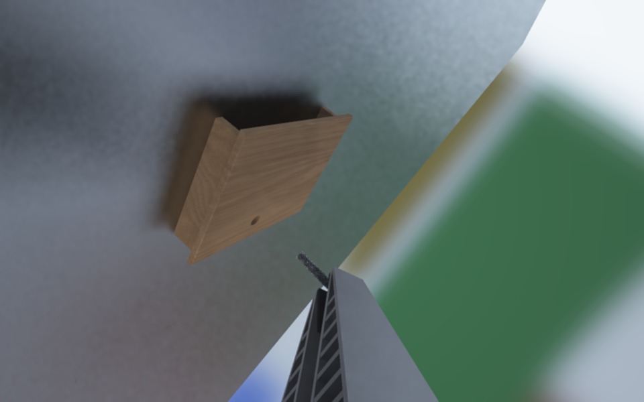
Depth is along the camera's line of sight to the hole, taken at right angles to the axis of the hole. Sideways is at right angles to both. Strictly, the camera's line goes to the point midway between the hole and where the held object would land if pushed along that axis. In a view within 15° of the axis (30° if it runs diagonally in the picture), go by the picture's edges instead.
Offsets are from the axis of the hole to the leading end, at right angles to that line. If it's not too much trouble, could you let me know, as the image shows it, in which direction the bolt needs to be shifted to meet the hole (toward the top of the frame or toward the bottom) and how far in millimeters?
Toward the bottom of the frame, 1 mm

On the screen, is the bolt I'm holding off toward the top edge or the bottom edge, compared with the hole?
top

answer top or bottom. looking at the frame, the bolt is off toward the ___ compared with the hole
top

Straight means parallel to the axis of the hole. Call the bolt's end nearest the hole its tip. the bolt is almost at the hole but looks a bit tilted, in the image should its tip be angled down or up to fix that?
its tip should be angled down.

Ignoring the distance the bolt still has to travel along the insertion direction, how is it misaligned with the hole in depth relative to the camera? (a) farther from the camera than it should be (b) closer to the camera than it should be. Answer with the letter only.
a
